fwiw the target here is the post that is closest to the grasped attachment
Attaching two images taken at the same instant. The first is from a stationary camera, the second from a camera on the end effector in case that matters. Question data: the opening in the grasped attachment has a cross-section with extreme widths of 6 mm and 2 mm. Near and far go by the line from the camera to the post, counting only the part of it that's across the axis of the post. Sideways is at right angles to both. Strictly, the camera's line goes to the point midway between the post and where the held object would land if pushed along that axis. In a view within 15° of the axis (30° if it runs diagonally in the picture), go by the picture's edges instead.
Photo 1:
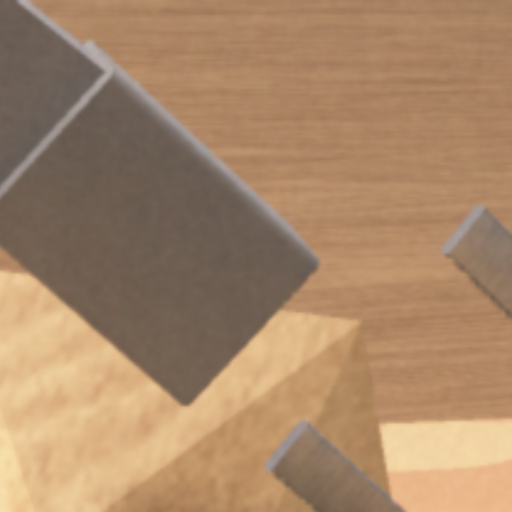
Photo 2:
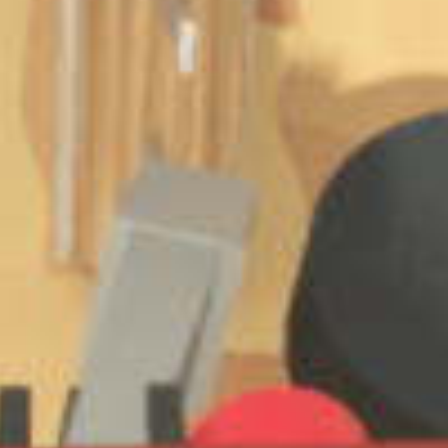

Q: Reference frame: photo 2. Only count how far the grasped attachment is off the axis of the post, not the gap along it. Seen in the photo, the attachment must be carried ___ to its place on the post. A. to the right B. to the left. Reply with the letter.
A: B
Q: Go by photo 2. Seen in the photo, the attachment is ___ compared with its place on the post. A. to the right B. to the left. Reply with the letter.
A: A
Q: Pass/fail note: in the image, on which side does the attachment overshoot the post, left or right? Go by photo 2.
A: Right
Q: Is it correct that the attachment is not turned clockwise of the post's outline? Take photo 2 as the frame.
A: No
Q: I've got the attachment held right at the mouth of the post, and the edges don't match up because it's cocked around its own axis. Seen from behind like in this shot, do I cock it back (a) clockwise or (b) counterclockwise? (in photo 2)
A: b
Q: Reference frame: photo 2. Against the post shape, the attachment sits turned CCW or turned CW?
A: CW
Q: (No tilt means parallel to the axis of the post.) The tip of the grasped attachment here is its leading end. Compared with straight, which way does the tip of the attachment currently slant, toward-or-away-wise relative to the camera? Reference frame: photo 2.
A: Away from the camera
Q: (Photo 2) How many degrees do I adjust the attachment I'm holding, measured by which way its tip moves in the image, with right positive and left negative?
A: -9°
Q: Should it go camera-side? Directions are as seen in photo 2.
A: No.
